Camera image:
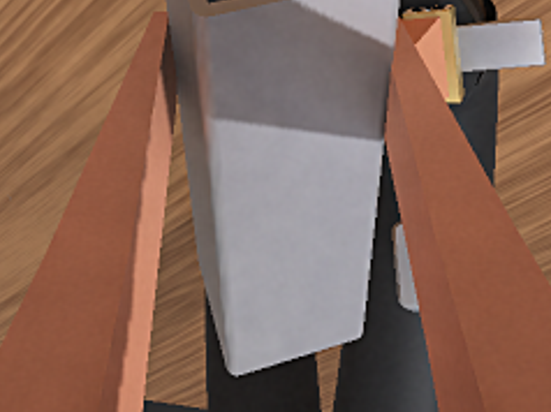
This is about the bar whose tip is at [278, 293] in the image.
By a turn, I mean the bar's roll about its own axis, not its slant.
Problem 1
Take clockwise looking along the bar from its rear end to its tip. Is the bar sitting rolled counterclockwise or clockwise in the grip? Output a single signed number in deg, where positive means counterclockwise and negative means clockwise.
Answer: 15

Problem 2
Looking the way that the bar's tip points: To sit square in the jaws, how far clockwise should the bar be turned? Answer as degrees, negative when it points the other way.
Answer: 15

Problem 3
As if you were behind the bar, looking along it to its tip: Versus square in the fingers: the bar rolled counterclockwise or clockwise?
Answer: counterclockwise
